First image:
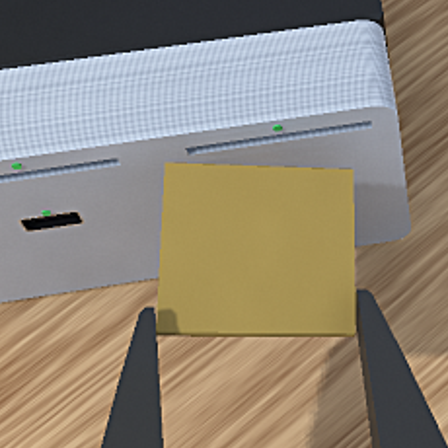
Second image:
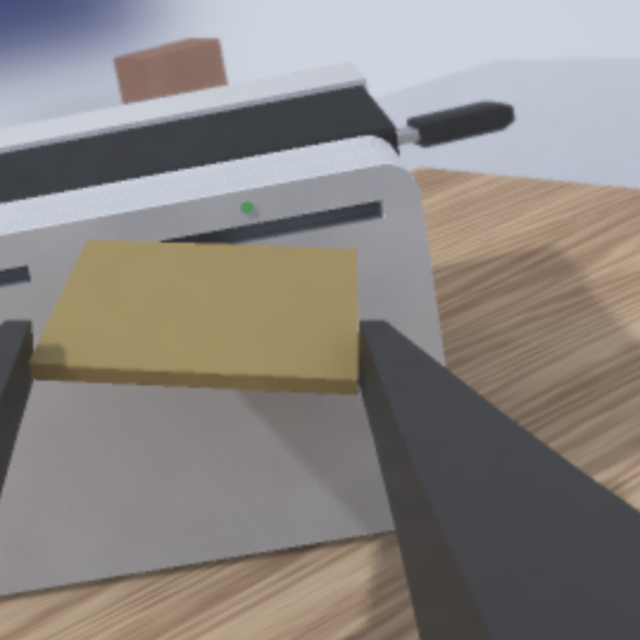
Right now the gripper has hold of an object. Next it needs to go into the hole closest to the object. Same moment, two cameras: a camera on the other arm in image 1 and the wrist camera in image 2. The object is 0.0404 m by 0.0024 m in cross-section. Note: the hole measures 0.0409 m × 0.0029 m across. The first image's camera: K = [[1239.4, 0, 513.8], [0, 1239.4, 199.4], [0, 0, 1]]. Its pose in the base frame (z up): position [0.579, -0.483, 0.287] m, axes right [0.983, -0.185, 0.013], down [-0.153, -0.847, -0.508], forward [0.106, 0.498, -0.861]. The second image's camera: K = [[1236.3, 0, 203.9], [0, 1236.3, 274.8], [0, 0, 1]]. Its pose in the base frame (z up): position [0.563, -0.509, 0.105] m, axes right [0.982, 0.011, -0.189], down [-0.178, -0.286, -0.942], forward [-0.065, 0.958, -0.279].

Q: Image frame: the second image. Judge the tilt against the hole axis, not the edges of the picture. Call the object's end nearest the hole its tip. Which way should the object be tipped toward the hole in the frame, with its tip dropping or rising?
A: dropping
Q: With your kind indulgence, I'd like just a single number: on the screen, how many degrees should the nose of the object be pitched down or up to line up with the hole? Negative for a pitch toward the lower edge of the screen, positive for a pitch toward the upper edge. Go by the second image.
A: -8.9°
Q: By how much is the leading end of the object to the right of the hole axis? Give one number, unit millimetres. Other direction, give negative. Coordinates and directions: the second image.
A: -4.8
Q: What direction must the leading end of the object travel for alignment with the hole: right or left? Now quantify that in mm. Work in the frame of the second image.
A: 4.8 mm right
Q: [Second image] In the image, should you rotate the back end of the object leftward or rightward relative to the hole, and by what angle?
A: Rightward, 5.4°
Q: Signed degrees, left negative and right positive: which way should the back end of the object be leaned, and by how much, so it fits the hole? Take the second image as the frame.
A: +5.4°
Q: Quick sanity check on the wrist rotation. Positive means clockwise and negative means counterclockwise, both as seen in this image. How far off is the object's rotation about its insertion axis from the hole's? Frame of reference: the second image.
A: 10.9°
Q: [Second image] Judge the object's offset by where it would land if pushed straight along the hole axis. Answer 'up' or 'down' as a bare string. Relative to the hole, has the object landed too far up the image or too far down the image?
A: down
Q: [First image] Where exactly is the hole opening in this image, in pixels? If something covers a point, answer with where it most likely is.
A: [280, 138]
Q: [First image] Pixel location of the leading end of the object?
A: [260, 167]
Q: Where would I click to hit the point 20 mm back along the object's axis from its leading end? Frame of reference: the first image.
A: [258, 253]
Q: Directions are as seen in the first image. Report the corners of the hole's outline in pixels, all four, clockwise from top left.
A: [185, 148], [371, 120], [372, 128], [188, 155]
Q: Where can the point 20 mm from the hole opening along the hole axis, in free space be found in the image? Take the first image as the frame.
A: [288, 214]
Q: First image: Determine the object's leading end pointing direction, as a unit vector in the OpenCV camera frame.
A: [-0.06, -0.92, 0.39]
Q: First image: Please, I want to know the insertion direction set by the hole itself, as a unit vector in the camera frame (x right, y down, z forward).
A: [-0.19, -0.85, 0.50]
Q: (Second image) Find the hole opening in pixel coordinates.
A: [251, 233]
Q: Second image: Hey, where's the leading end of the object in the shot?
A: [220, 250]
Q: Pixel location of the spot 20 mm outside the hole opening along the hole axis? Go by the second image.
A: [255, 269]
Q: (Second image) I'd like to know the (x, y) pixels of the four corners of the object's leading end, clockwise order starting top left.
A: [87, 238], [356, 248], [356, 263], [87, 253]
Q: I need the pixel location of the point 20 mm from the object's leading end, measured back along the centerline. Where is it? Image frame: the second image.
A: [206, 311]
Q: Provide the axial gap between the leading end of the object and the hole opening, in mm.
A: 7.0
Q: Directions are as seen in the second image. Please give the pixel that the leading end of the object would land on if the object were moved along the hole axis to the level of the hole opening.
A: [220, 238]
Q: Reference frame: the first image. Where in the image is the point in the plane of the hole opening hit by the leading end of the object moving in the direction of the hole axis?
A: [257, 141]
